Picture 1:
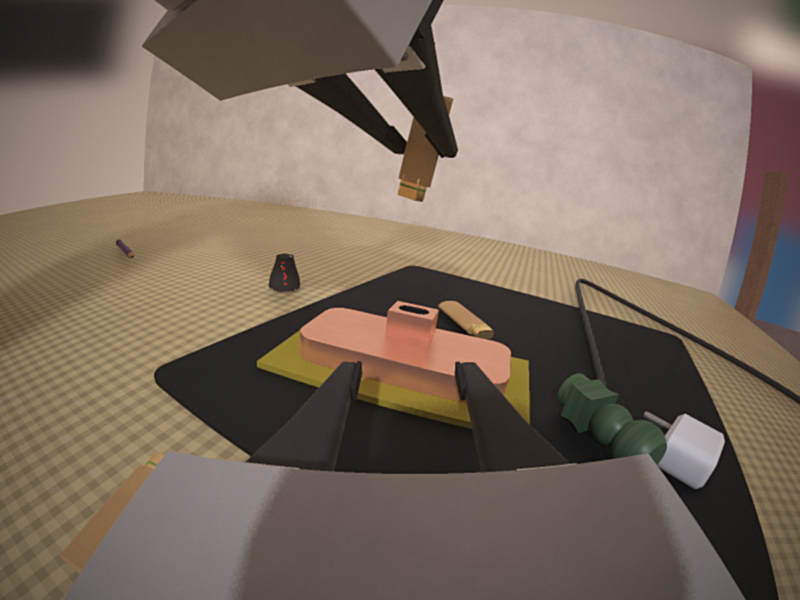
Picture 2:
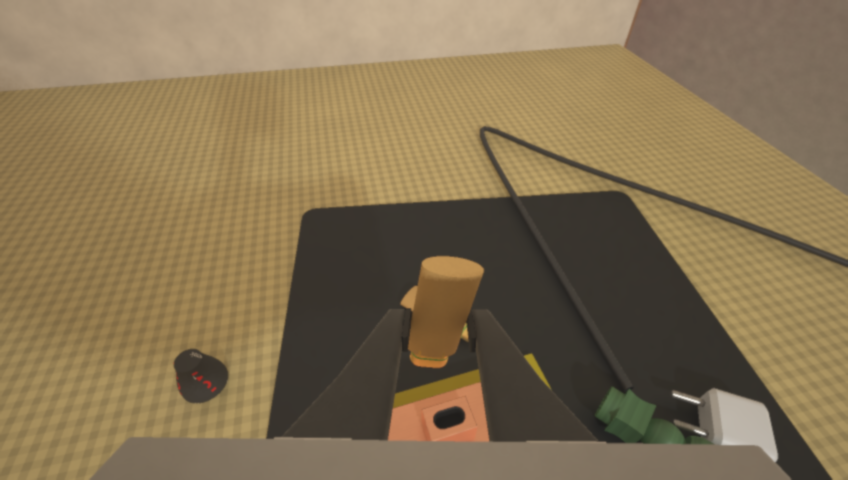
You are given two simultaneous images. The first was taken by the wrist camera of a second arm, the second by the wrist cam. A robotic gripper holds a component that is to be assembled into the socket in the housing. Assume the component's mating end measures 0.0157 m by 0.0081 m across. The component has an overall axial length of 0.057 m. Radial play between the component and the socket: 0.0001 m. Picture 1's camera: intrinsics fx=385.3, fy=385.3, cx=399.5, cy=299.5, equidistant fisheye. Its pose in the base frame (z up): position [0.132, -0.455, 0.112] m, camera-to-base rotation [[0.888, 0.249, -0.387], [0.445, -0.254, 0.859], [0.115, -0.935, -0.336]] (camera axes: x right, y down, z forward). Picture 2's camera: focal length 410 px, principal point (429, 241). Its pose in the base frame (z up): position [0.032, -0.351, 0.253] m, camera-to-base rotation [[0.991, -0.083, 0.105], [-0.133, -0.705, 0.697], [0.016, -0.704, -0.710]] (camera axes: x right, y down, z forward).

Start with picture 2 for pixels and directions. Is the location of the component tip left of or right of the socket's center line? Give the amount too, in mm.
left, 11.8 mm

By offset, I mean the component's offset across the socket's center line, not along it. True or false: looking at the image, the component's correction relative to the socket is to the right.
True

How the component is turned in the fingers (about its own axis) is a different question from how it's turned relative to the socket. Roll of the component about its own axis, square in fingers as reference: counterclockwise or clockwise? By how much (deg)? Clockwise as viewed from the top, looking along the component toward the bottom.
0°

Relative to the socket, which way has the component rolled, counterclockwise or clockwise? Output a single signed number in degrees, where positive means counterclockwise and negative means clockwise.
-19

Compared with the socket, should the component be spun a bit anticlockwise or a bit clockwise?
anticlockwise

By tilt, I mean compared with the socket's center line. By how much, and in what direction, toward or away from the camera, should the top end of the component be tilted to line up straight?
2° toward the camera

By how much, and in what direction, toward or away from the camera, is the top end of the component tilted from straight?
2° away from the camera

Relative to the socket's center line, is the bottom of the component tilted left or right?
left

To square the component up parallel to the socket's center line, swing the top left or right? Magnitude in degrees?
left, 7°
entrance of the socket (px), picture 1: (413, 309)
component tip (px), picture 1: (410, 198)
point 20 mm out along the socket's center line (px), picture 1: (418, 275)
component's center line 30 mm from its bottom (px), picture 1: (423, 144)
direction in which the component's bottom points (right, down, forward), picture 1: [-0.23, 0.90, 0.37]
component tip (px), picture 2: (428, 358)
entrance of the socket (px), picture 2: (449, 417)
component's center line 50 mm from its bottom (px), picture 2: (449, 281)
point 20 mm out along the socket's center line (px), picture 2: (451, 401)
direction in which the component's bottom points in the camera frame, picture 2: [-0.14, 0.72, 0.68]
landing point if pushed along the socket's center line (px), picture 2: (426, 416)
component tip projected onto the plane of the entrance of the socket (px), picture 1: (397, 303)
